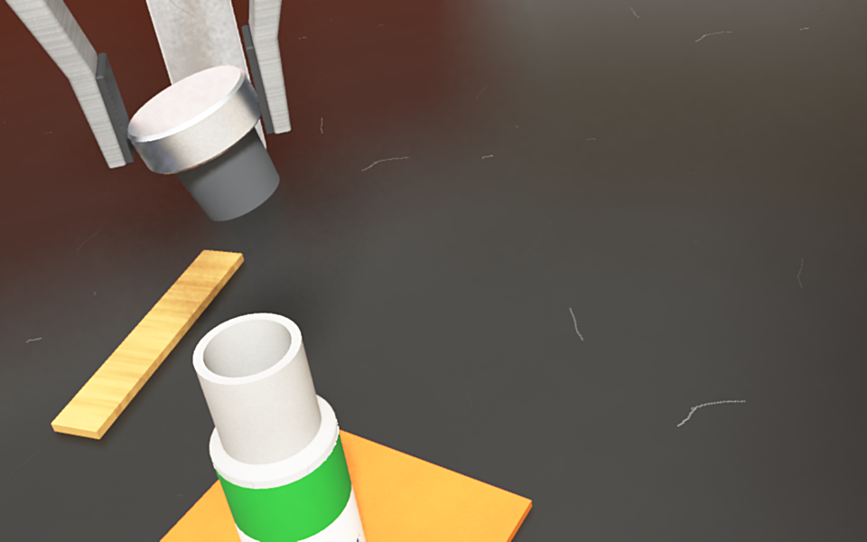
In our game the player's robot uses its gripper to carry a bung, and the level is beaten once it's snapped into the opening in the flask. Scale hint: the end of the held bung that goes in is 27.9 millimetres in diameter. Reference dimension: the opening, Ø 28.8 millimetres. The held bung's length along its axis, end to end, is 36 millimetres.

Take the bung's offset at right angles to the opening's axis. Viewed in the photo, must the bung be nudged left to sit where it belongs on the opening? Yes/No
Yes
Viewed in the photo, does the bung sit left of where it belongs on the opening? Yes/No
No
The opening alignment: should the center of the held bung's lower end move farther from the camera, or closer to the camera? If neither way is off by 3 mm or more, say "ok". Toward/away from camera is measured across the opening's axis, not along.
closer
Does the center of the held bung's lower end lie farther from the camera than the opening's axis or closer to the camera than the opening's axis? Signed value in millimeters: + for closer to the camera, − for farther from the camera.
-22.0
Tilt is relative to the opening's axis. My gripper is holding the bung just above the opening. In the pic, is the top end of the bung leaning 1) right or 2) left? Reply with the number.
2
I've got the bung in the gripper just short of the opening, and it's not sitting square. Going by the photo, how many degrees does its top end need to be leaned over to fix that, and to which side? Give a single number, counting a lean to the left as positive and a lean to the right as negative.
-15°
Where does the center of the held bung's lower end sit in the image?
[243, 195]
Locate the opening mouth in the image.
[247, 347]
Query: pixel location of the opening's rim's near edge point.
[254, 374]
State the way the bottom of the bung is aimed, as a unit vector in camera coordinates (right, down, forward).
[0.38, 0.74, 0.55]
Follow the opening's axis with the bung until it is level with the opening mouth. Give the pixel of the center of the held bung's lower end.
[271, 299]
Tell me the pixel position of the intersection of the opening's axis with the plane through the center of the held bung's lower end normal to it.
[214, 239]
